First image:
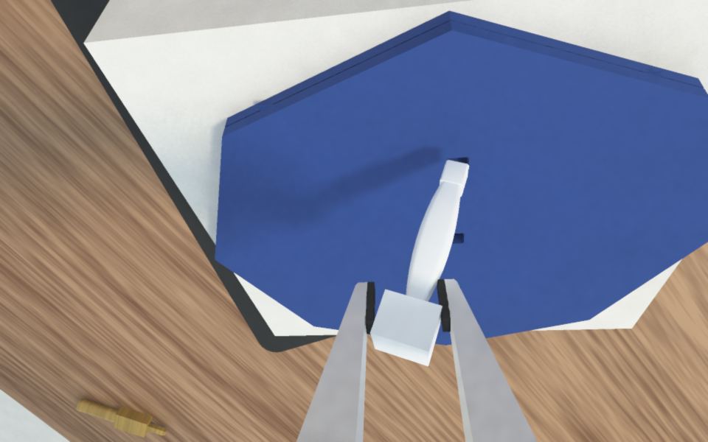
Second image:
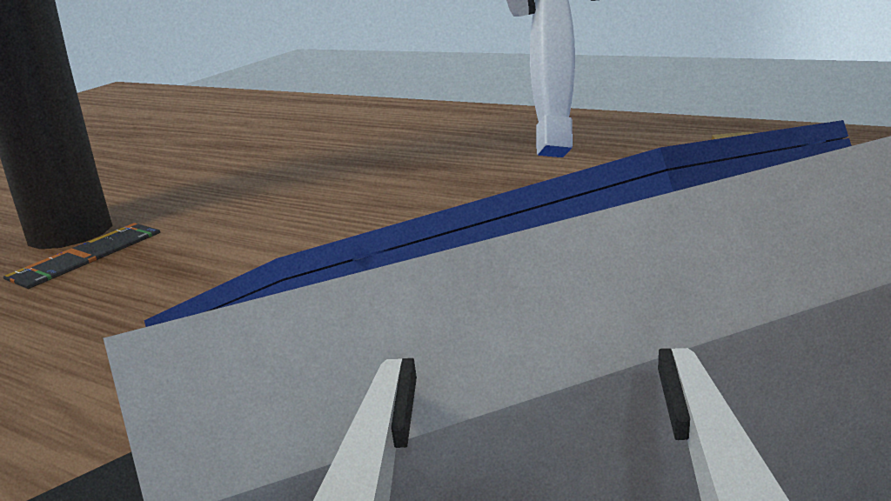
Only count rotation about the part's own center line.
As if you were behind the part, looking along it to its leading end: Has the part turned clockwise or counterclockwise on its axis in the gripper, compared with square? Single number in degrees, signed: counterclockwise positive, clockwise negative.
0
